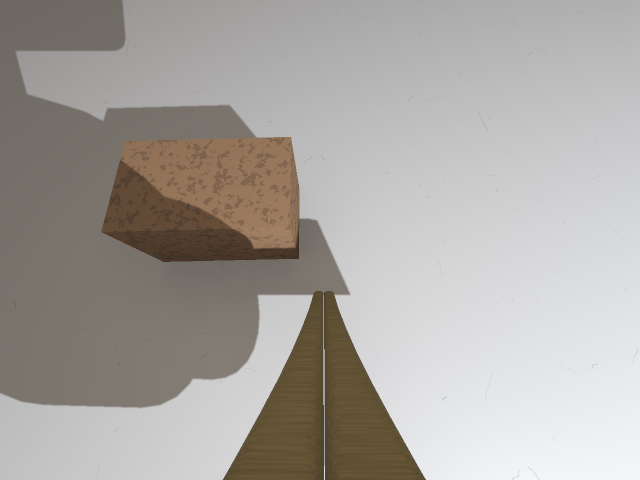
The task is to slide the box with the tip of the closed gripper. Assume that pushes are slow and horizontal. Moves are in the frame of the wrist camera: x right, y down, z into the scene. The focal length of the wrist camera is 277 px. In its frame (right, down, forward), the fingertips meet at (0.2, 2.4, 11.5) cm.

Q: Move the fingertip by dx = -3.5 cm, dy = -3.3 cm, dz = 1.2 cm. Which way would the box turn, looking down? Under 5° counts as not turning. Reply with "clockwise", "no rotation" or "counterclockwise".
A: counterclockwise

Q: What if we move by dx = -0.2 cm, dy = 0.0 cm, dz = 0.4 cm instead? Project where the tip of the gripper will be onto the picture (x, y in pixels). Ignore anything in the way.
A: (319, 297)

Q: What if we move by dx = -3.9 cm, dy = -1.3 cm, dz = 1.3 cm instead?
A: (238, 264)
